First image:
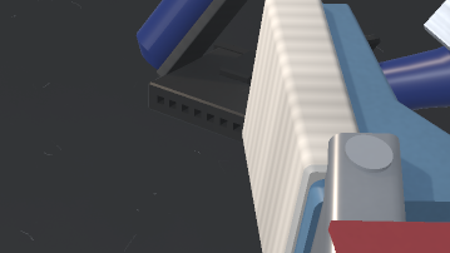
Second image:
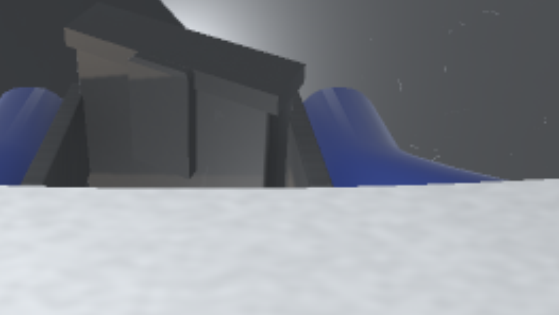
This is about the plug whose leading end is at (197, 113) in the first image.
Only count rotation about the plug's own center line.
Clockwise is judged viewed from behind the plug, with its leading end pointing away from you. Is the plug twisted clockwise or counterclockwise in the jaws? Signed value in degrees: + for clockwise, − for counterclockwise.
30

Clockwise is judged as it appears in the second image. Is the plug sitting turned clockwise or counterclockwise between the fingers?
Clockwise

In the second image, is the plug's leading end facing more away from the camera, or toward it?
Away
